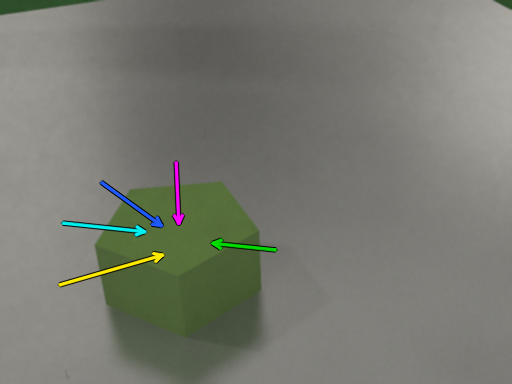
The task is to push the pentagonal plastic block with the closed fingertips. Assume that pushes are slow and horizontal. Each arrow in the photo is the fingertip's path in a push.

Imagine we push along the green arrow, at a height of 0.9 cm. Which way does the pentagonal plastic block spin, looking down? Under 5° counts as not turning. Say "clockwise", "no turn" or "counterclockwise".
counterclockwise
